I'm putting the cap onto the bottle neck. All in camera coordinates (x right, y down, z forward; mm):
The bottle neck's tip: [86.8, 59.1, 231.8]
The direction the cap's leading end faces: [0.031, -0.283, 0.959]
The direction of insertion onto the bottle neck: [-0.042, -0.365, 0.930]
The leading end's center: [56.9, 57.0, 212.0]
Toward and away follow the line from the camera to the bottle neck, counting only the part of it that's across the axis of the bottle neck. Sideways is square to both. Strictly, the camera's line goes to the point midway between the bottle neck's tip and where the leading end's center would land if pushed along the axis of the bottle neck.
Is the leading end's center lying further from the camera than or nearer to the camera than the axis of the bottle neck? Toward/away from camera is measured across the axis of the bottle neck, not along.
Nearer
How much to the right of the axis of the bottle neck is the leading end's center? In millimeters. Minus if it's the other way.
-21.7
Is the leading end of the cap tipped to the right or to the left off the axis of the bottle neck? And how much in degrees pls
1 degree right
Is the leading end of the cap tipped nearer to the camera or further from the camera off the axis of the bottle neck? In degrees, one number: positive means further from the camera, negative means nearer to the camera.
+6
